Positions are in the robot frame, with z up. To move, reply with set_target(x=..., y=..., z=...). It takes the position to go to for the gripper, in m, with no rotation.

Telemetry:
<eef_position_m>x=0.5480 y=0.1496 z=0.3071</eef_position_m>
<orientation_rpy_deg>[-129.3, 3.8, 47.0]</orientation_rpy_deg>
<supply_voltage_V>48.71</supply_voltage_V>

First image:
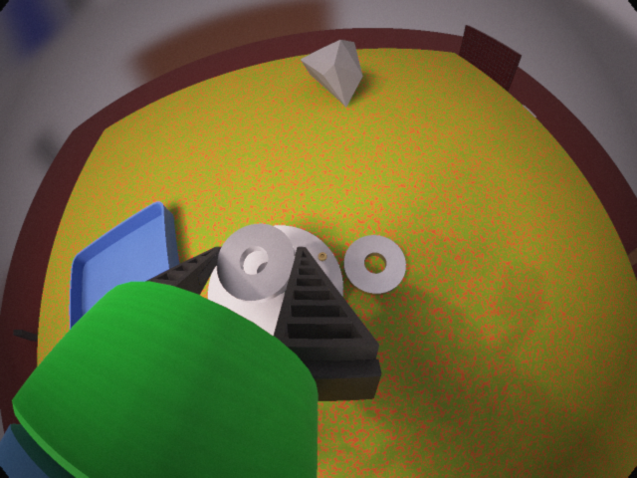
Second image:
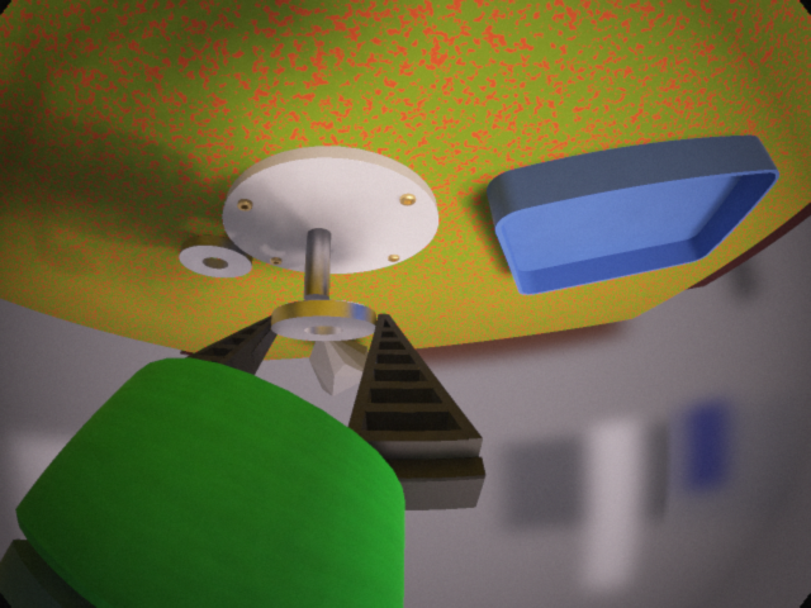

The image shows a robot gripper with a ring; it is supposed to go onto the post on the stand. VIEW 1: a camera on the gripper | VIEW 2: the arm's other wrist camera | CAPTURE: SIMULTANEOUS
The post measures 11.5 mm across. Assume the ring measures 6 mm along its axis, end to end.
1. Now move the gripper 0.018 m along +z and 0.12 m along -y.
set_target(x=0.5480, y=0.0296, z=0.3251)
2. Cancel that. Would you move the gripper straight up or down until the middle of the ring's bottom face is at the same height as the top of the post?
set_target(x=0.5480, y=0.1496, z=0.2992)
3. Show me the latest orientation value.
[-129.3, 3.8, 47.0]
